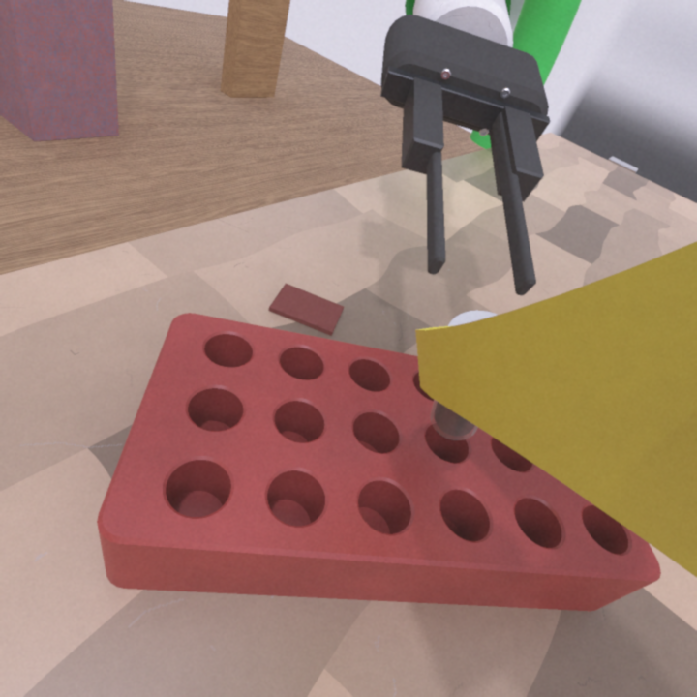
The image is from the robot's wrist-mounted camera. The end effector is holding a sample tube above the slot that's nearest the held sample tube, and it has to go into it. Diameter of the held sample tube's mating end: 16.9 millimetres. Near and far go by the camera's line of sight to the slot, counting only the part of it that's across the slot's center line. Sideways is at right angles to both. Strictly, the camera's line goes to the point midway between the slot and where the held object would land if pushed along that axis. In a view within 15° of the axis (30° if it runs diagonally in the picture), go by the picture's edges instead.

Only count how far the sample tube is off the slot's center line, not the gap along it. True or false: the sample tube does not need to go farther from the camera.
False
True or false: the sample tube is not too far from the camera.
True
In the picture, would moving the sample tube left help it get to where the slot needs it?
No
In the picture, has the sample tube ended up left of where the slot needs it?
Yes
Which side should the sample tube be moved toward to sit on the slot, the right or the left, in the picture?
right
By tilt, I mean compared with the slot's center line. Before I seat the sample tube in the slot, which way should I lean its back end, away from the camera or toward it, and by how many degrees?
Away from the camera, by 19 degrees.
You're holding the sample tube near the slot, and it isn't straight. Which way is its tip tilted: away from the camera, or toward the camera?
away
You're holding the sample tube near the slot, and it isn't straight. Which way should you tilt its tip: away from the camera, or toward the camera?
toward
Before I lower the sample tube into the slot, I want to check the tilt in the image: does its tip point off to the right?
Yes
